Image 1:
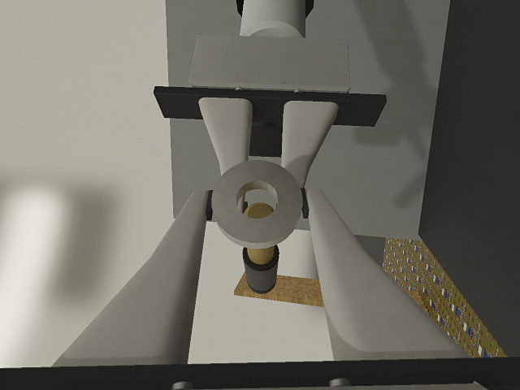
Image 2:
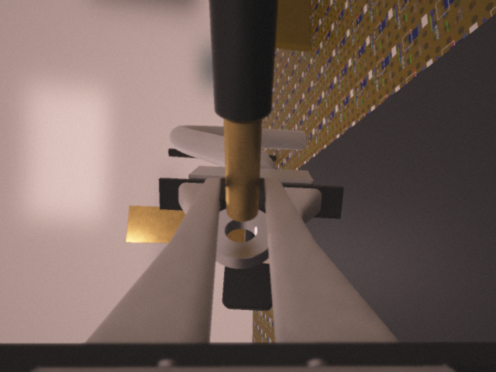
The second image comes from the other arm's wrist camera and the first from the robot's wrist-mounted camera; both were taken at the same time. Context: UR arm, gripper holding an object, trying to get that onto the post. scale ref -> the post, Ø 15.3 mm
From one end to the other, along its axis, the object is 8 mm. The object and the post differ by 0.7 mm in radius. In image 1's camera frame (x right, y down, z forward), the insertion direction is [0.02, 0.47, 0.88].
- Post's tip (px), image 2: x=242, y=214
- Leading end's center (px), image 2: x=240, y=230
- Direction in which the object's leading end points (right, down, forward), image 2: [0.00, -0.78, -0.63]
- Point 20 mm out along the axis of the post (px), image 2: x=242, y=242
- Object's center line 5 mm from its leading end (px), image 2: x=240, y=236
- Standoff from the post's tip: 12.5 mm
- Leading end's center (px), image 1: x=257, y=207
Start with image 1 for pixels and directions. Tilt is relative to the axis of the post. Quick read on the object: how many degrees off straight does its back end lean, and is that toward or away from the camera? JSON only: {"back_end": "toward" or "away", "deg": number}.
{"back_end": "toward", "deg": 3}
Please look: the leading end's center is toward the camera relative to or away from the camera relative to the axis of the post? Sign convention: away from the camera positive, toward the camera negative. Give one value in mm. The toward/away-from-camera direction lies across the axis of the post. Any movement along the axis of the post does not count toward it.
-1.7
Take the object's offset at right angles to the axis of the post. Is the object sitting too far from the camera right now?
No
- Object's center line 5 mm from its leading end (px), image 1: x=257, y=202
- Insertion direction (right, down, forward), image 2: [0.01, -0.81, -0.59]
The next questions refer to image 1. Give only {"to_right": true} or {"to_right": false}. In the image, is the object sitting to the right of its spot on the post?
{"to_right": false}
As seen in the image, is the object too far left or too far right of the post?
Too far left
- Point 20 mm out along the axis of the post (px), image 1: x=259, y=194
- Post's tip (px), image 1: x=259, y=215
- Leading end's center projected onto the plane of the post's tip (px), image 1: x=257, y=219
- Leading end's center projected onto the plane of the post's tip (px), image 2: x=240, y=211
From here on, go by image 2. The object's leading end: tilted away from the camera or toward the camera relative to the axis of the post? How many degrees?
3 degrees toward
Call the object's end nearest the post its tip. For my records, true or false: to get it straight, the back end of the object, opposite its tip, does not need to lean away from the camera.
True
